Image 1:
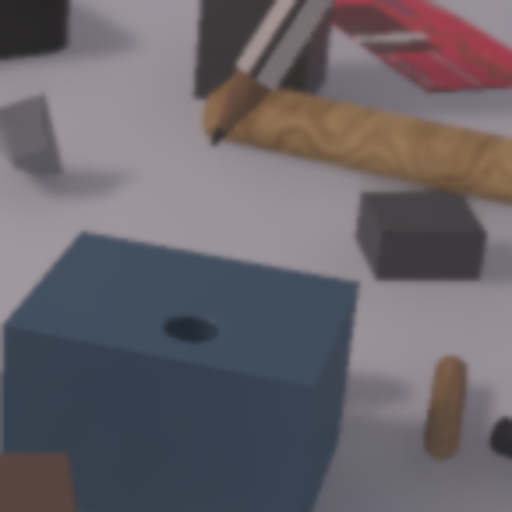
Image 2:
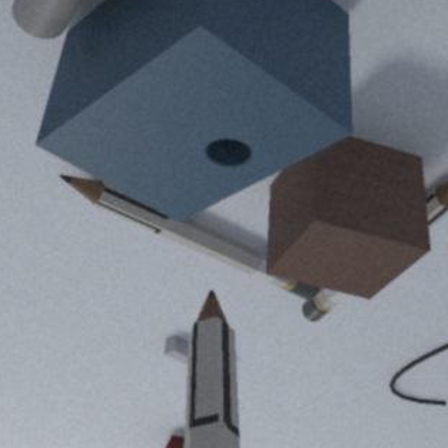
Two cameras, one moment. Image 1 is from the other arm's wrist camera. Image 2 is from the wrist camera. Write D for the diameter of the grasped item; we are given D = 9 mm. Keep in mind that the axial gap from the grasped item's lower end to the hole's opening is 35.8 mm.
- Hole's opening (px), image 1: [191, 328]
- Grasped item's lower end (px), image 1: [211, 146]
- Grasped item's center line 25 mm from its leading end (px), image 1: [289, 26]
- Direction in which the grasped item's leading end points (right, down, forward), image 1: [-0.55, 0.80, 0.24]
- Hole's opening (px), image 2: [228, 153]
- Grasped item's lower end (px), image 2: [211, 291]
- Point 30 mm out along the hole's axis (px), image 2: [218, 269]
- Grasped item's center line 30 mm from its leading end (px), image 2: [211, 394]
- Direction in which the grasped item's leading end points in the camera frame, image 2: [0.00, -0.36, 0.93]
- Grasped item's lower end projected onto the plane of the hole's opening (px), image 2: [225, 149]
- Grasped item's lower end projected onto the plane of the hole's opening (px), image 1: [196, 324]

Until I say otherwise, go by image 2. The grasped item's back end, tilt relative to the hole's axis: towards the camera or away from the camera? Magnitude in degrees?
Towards, 30.3°

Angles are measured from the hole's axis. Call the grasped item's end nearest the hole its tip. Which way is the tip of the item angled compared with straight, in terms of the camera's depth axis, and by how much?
Away from the camera, 30.3°

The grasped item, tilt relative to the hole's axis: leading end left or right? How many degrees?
Left, 3.2°

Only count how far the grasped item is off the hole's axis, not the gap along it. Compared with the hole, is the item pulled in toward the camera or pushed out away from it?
Pulled in

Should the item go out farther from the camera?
Yes

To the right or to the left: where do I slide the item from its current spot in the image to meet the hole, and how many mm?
To the right, 0.9 mm

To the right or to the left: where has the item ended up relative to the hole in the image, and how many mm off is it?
To the left, 0.9 mm

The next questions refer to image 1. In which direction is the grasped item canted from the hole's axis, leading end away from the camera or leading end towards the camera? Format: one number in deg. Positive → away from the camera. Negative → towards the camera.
-11.8

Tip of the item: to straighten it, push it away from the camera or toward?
Away
